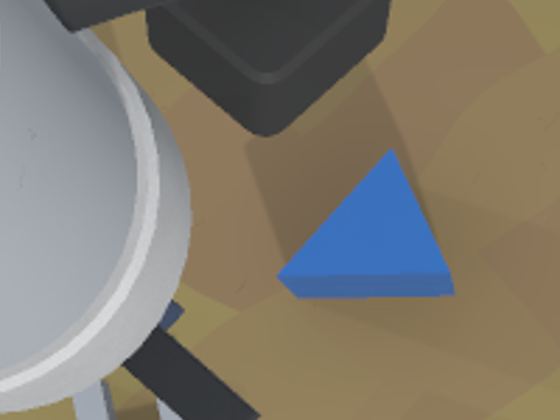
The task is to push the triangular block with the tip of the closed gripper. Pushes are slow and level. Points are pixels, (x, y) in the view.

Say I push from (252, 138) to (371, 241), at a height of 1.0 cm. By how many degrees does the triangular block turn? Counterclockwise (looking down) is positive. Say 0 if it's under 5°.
0
